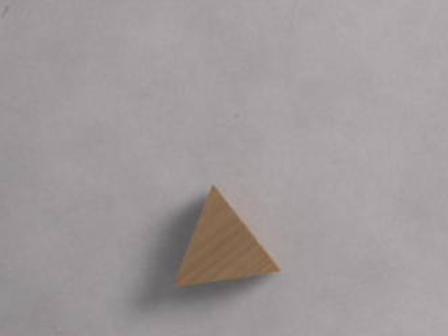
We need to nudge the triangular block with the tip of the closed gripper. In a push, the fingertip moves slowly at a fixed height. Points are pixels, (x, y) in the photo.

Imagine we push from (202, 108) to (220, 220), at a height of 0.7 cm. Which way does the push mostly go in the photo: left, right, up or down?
down

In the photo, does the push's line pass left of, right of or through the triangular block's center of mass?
Through it

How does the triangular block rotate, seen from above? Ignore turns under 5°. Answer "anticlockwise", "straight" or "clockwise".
straight
